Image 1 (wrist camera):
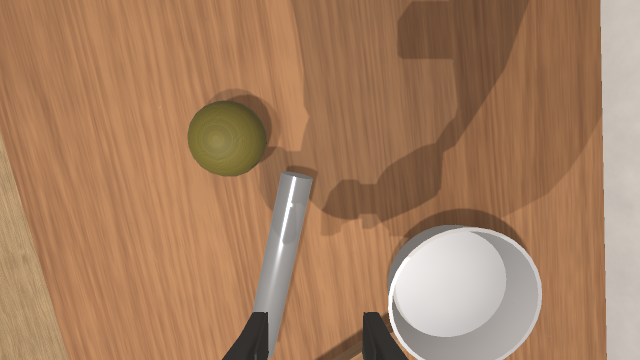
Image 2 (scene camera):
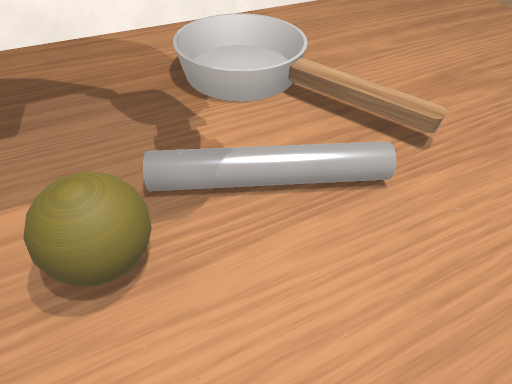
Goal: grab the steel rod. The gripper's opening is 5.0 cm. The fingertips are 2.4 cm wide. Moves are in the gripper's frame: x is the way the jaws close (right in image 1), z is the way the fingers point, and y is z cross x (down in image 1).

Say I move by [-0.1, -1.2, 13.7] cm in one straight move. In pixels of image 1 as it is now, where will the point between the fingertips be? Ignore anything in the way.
[314, 230]

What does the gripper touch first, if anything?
The steel rod

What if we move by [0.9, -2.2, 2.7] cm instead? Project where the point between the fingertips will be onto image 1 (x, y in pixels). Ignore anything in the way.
[330, 271]

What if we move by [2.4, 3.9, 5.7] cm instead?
[347, 331]
